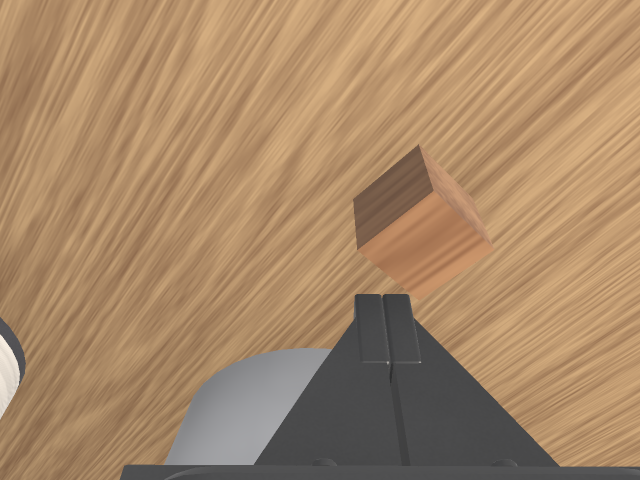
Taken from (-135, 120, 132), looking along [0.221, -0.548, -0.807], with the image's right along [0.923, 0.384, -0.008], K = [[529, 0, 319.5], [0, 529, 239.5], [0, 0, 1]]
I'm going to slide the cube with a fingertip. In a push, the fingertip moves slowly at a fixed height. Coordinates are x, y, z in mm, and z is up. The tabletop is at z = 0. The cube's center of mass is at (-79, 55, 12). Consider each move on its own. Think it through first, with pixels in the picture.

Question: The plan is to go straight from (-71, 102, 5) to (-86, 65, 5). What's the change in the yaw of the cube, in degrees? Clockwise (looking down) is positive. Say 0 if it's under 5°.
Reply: Center of mass: (418, 222)
Path: (540, 66) to (412, 170)
Looking along the push, its line passes 10 mm right of the center of mass.
Pushing on the right turns it counterclockwise.
Answer: -36

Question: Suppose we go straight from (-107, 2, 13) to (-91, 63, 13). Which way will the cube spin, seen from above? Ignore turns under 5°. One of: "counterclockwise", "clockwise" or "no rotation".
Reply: Center of mass: (418, 222)
Path: (258, 323) to (393, 185)
Looking along the push, its line passes 14 mm left of the center of mass.
Pushing on the left turns it clockwise.
Answer: clockwise

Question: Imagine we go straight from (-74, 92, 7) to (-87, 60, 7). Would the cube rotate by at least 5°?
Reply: Center of mass: (418, 222)
Path: (509, 101) to (401, 187)
Looking along the push, its line passes 9 mm right of the center of mass.
Pushing on the right turns it counterclockwise.
Answer: Yes.
